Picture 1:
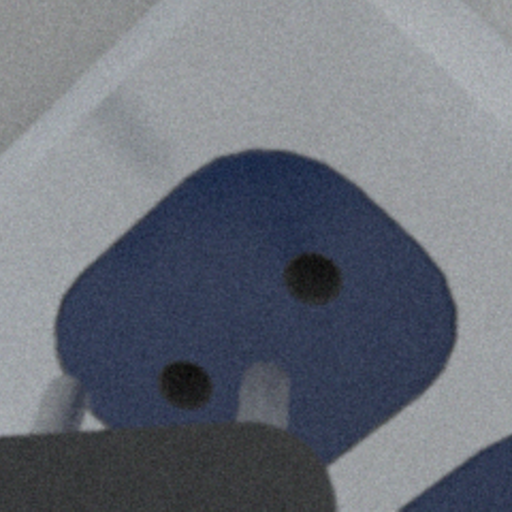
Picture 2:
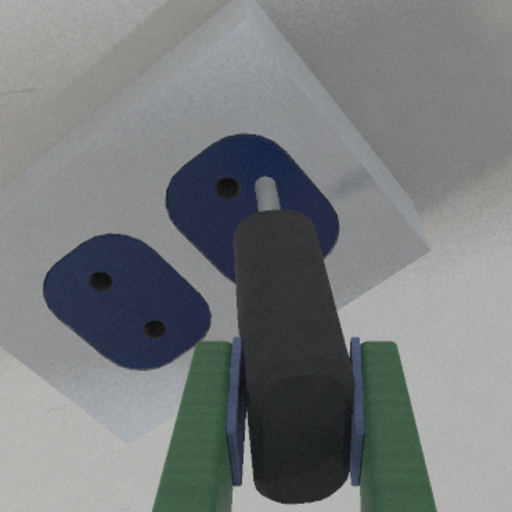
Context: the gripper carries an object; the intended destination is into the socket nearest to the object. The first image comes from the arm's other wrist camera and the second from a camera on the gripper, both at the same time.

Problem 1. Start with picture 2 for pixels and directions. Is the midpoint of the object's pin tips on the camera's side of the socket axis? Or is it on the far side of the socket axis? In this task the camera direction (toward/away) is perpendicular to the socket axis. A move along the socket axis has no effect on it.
camera's side
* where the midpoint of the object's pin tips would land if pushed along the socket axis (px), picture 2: (265, 194)
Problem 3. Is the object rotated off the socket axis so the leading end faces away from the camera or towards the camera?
towards
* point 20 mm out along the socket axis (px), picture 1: (222, 455)
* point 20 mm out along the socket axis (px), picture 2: (254, 262)
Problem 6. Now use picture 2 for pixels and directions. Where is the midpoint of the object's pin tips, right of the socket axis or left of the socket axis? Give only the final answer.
right
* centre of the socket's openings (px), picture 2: (254, 216)
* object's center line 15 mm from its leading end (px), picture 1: (144, 477)
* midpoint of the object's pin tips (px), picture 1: (165, 387)
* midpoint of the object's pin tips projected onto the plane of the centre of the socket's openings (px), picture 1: (187, 312)
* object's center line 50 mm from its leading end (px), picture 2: (294, 388)
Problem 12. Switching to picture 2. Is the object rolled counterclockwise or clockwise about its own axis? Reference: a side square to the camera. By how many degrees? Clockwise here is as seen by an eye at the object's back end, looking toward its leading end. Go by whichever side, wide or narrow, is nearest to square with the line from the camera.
clockwise, 7°
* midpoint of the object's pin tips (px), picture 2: (266, 222)
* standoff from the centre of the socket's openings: 13 mm
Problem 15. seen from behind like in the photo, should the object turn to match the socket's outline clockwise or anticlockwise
anticlockwise
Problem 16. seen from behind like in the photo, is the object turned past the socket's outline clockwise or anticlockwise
clockwise
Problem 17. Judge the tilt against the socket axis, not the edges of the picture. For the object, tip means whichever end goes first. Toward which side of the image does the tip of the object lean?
Left
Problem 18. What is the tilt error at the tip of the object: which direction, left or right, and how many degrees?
Left, 4°
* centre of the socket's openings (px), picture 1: (247, 333)
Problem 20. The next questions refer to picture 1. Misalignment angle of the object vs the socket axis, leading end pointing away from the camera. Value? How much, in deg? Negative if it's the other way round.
+5
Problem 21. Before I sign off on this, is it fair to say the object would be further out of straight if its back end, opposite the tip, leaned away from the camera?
No
